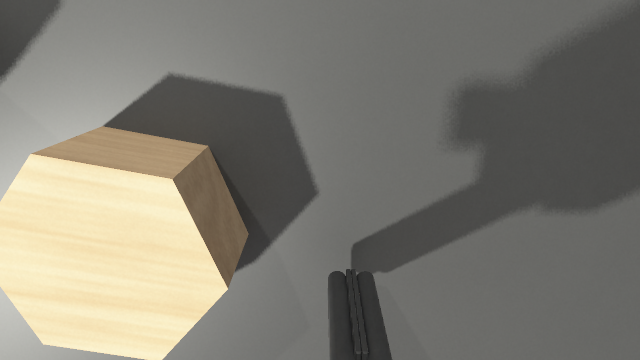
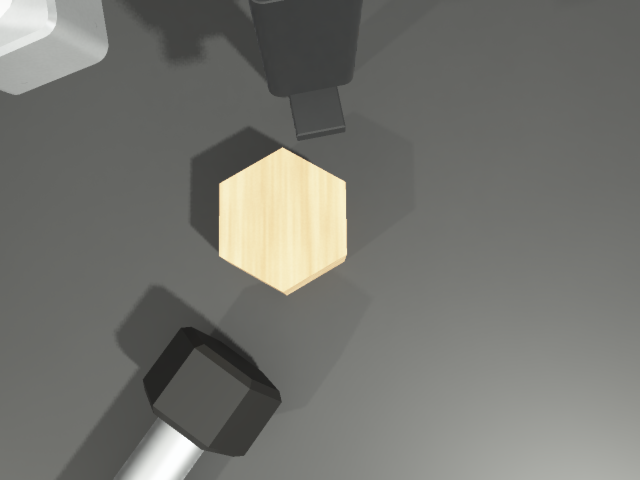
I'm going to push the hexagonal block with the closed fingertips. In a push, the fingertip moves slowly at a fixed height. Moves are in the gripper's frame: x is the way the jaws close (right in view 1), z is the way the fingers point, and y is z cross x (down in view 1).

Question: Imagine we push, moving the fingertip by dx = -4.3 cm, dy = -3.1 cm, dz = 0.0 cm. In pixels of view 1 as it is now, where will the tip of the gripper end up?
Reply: [207, 192]

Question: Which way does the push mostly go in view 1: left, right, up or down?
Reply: left

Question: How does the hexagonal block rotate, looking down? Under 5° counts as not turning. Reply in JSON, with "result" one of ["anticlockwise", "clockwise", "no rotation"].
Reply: {"result": "anticlockwise"}
